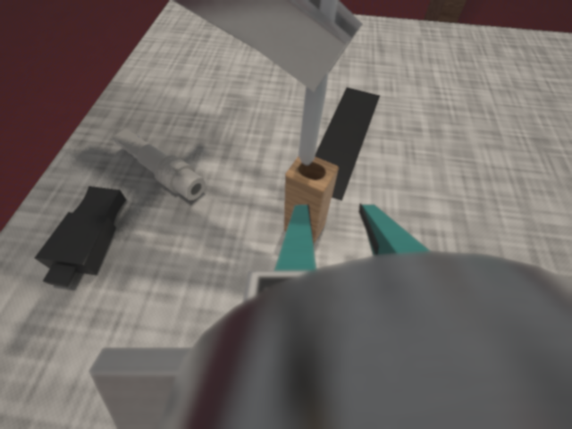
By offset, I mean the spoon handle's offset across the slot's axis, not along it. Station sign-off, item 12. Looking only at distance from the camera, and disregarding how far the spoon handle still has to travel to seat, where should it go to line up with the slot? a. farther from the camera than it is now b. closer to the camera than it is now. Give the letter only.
b
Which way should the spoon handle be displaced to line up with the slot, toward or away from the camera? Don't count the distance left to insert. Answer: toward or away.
toward
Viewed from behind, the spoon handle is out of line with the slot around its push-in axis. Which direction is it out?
Clockwise
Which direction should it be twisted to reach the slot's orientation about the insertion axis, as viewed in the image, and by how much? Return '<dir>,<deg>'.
counterclockwise,10.3
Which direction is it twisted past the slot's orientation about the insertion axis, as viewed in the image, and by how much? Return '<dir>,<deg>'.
clockwise,10.3
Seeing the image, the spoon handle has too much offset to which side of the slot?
The left
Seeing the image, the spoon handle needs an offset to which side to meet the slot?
The right
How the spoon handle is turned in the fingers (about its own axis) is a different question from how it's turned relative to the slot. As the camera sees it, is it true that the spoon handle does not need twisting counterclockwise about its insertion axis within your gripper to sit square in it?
No
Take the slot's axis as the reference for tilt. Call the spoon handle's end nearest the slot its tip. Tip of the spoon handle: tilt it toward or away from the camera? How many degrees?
Toward, 1.6°
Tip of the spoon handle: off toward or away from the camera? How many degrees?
Away, 1.6°
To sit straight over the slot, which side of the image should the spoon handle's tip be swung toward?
Right
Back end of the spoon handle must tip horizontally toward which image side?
Left
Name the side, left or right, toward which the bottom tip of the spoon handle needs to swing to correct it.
right
